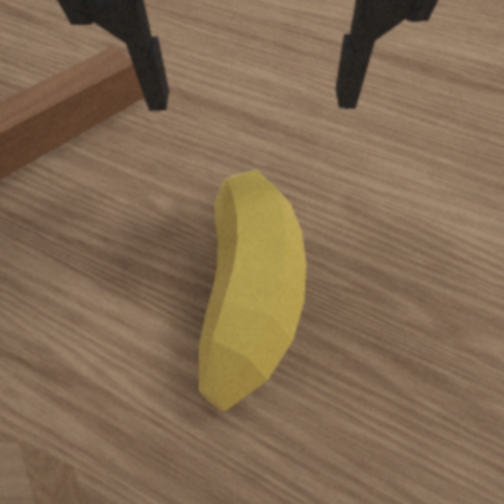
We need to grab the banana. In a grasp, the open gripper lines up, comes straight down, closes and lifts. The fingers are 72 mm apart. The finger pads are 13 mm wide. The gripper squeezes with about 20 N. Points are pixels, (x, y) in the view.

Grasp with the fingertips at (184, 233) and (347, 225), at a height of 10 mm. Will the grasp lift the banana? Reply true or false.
true
